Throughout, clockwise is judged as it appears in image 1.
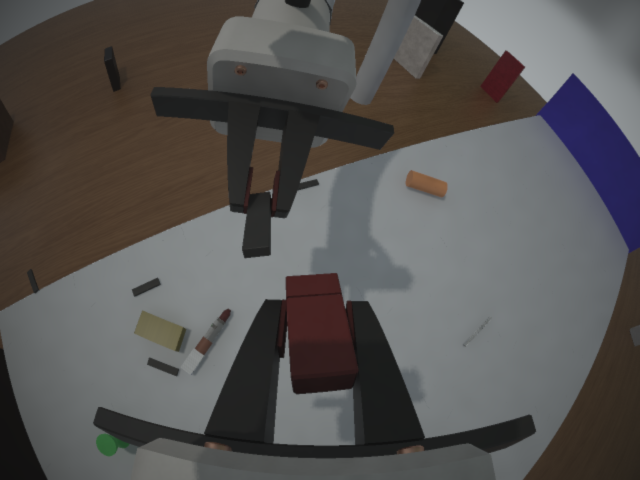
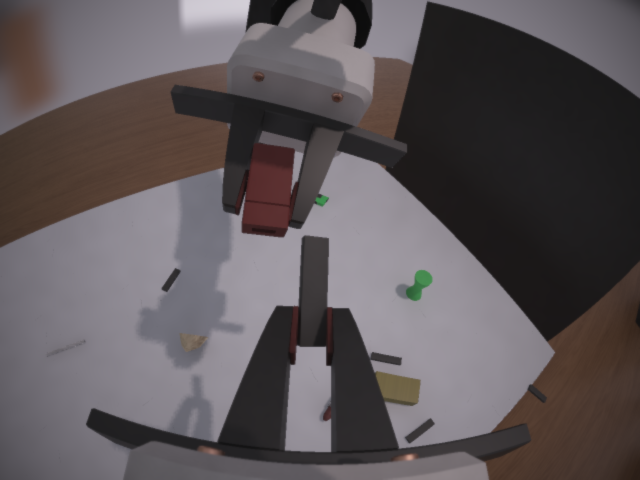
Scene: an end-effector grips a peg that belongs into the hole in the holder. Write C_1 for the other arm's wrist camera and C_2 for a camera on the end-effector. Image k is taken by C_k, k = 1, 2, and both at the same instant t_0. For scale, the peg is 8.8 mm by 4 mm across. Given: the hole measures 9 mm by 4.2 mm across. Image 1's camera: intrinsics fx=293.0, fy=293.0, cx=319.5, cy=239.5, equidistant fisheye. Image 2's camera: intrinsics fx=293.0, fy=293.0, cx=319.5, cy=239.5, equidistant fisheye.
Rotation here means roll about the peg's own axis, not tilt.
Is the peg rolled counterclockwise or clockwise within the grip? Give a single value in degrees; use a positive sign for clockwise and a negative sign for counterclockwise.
-16
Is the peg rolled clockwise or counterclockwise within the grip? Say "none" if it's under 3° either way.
counterclockwise
